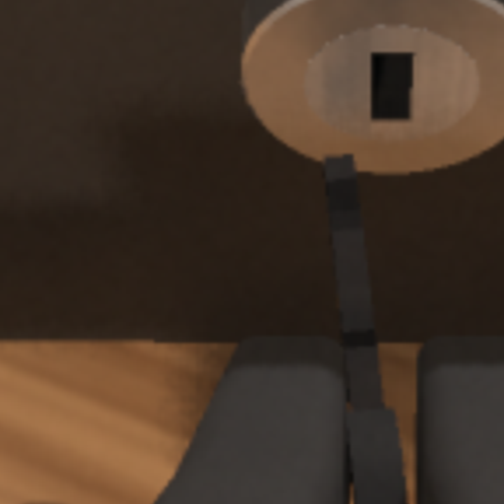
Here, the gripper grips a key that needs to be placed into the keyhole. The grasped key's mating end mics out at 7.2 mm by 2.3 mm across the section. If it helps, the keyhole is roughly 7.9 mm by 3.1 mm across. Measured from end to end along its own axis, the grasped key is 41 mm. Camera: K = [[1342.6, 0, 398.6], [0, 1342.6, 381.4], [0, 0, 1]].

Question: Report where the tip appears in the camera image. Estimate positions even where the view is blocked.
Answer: (338, 161)

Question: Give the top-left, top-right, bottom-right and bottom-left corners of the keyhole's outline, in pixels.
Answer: (371, 51), (414, 51), (410, 120), (370, 120)

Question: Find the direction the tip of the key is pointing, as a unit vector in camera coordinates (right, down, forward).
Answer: [-0.12, -0.95, 0.30]

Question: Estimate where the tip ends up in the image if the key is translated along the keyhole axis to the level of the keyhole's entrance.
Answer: (338, 132)

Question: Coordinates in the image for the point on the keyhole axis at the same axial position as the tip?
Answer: (391, 117)

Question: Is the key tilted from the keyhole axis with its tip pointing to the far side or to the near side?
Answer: Near side

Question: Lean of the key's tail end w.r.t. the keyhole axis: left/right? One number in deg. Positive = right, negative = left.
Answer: 6

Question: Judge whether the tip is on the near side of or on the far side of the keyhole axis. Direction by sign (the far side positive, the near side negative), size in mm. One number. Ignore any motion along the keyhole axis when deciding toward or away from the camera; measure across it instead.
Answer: 5

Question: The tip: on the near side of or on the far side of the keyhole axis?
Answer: Far side

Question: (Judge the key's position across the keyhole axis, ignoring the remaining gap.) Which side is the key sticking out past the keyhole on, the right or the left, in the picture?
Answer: left

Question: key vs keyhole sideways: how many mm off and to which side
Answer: 4 mm, left

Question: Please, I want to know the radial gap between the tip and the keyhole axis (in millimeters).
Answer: 7 mm
